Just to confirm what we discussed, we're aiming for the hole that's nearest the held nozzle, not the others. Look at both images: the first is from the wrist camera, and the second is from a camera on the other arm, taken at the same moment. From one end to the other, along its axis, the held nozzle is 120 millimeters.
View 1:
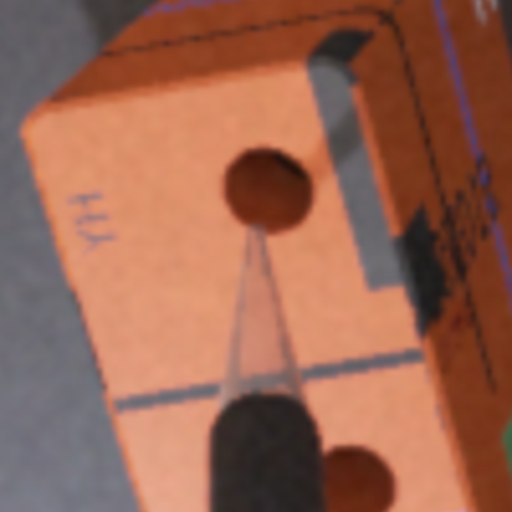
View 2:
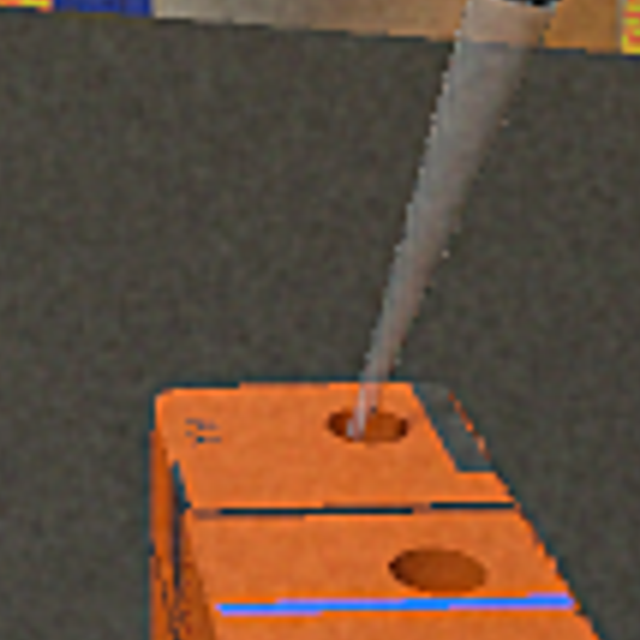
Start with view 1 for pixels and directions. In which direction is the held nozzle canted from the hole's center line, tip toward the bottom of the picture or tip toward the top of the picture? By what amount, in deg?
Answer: 2° up
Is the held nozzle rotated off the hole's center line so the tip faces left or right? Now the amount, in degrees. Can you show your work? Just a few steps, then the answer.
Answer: Tip at [255, 232]
50 mm back along its center line: [266, 464]
If it were straight, that would be at [79, 454]
The difference has a component of 178.4 px right
At about 14.07 px/mm, that's 178.4 / 14.07 = 12.7 mm
Its tail end leans asin(12.7 / 50) = 15° that way, so its tip points left
Final answer: 15° left
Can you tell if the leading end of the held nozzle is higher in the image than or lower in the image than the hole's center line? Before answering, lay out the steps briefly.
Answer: Tip at [255, 232], hole at [268, 190]
Gap along the axis ≈ 0.6 mm
Pushed straight in, it lands at [256, 230]
Its miss has a component of 39.4 px toward the bottom of the picture
Scale that way ≈ 11.18 px/mm
Offset = 39.4 / 11.18 = 3.5 mm
Final answer: Lower
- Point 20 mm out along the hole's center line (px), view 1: [206, 266]
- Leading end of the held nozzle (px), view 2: [354, 436]
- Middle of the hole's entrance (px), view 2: [367, 426]
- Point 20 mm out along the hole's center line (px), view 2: [377, 232]
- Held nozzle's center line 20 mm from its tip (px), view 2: [421, 249]
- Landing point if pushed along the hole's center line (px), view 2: [354, 441]
